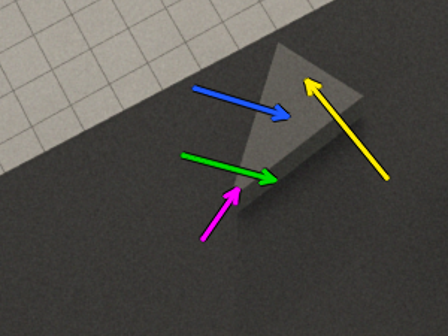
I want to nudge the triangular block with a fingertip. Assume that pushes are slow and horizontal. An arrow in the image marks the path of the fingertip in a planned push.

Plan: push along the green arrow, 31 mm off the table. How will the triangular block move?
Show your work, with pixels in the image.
The push goes from (183, 155) to (274, 180).
In the image, it goes mostly right.
The center of mass is at (292, 120). Projected to the push's height, it's at (291, 113).
The push's line passes below the center of mass.
Pushing right, below the center of mass, turns it counterclockwise.
Answer: It slides, and turns counterclockwise by about 40° (seen from above).
